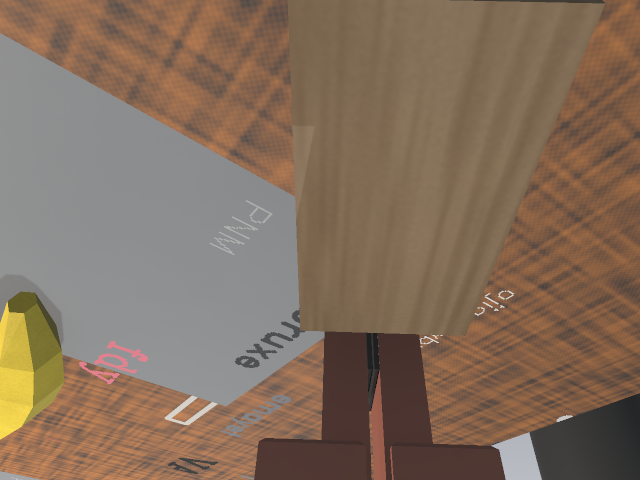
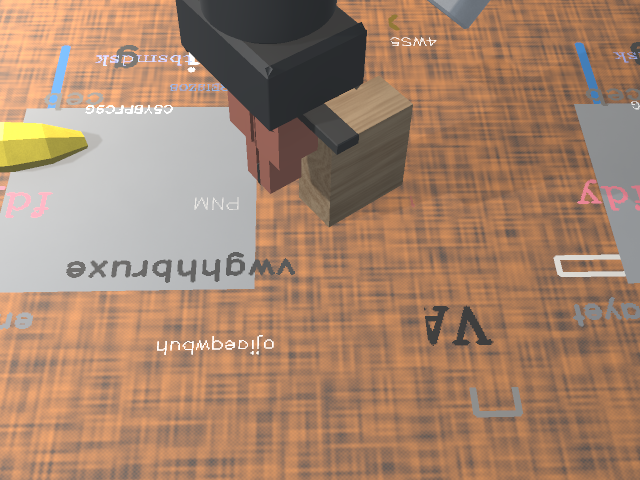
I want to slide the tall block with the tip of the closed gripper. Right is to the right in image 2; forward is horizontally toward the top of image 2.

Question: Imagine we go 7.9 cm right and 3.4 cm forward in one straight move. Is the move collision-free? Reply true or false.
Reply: false
